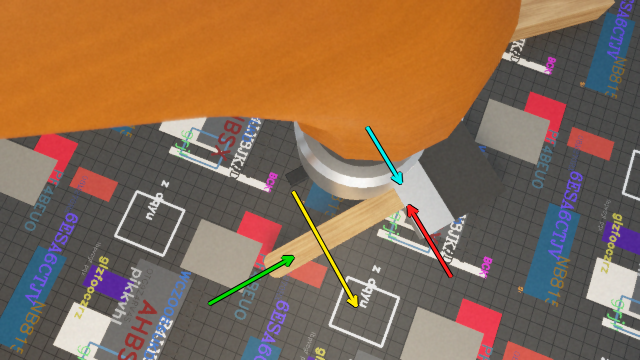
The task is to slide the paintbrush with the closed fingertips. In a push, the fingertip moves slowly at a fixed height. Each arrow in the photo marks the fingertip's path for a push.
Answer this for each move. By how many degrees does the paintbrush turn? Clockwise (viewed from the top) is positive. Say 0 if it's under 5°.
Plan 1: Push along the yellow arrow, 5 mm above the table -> -35
